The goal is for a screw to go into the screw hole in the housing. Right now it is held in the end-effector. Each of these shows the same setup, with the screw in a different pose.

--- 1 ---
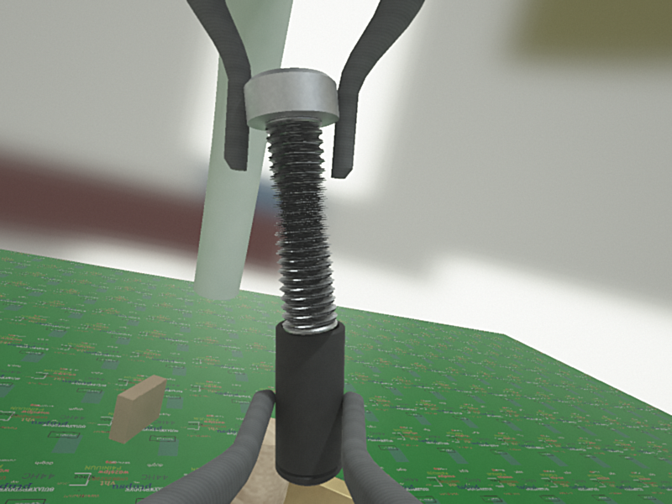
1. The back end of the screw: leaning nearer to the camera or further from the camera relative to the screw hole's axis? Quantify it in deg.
1° nearer
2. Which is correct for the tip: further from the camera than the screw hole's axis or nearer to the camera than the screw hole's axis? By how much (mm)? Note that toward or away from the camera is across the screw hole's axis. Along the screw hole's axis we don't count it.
5.3 mm nearer
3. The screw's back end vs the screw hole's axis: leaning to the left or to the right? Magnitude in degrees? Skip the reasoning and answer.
5° left
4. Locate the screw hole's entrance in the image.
(310, 324)
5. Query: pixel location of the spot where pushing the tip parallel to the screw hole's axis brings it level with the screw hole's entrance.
(310, 331)

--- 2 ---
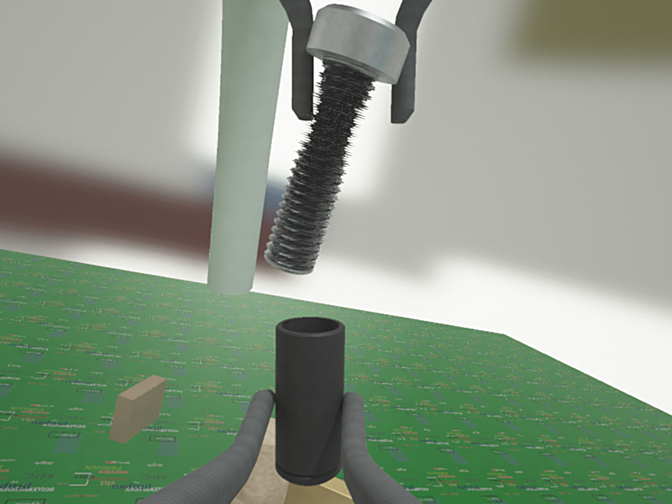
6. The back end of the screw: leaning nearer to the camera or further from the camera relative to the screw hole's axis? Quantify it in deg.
14° nearer
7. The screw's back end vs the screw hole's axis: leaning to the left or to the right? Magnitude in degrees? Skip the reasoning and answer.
17° right
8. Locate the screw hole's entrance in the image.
(310, 324)
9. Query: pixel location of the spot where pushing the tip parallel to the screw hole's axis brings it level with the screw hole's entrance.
(288, 324)

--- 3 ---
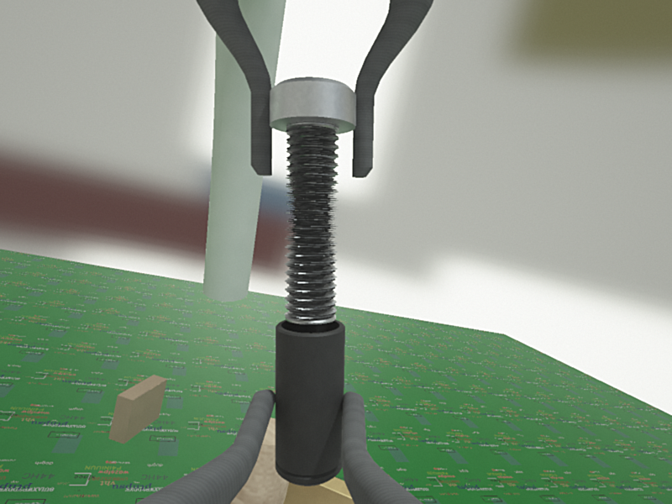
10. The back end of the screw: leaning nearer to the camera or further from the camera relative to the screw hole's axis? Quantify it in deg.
0°
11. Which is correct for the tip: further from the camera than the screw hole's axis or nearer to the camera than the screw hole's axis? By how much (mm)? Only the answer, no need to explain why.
0.0 mm
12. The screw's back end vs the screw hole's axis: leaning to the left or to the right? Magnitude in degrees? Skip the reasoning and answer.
0°
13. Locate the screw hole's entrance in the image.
(310, 324)
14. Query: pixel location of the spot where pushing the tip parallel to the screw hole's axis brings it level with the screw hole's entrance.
(310, 324)

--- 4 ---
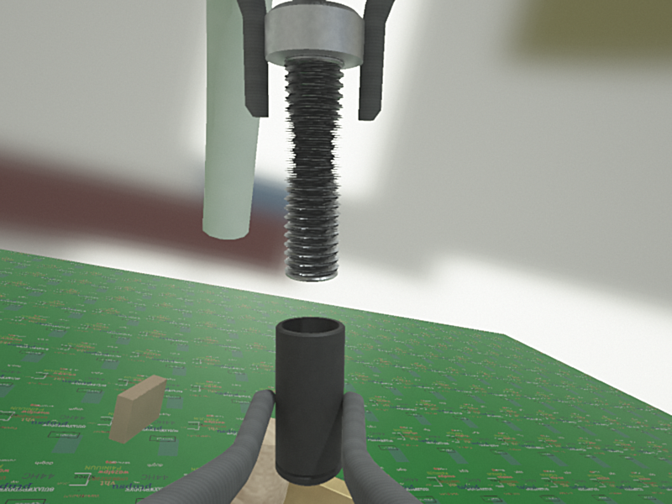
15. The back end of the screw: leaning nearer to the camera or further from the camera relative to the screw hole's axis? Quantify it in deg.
9° nearer
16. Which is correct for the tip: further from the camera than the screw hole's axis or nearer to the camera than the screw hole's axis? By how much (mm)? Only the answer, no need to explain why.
3.1 mm nearer
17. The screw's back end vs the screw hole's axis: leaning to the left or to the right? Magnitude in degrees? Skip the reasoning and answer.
0°
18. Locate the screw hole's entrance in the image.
(310, 324)
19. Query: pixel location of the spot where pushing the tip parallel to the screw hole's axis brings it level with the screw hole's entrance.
(311, 328)

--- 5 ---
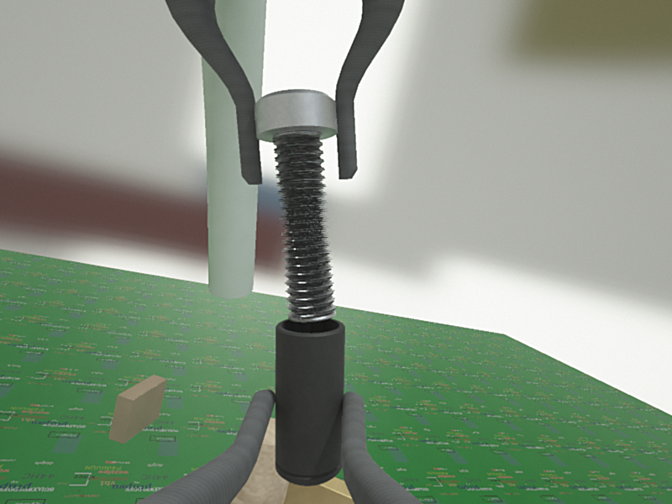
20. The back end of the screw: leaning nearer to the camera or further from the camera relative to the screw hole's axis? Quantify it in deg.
1° further
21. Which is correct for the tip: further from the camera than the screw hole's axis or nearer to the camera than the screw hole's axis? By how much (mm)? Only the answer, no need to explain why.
4.7 mm further
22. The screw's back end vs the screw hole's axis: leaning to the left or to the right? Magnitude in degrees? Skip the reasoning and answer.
5° left
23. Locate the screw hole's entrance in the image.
(310, 324)
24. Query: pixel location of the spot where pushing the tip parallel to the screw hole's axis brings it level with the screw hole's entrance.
(312, 319)

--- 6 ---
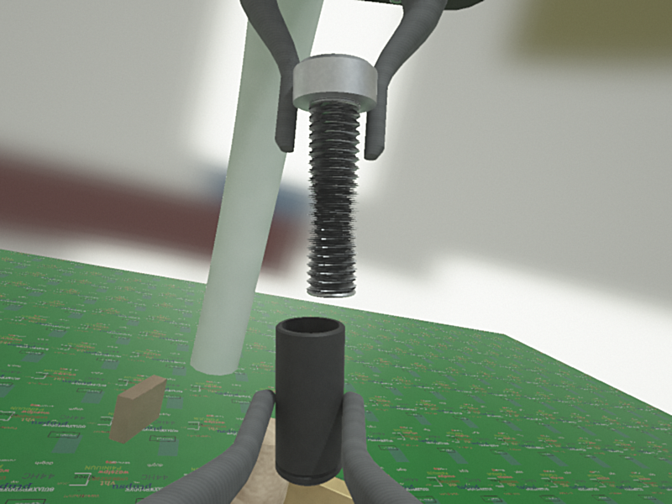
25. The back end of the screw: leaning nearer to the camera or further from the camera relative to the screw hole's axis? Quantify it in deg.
0°
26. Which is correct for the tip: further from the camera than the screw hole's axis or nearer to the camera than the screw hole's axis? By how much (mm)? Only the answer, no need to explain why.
2.2 mm further
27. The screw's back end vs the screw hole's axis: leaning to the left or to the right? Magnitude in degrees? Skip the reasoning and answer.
0°
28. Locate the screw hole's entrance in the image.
(310, 324)
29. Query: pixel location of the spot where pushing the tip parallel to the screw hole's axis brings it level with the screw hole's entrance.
(330, 322)
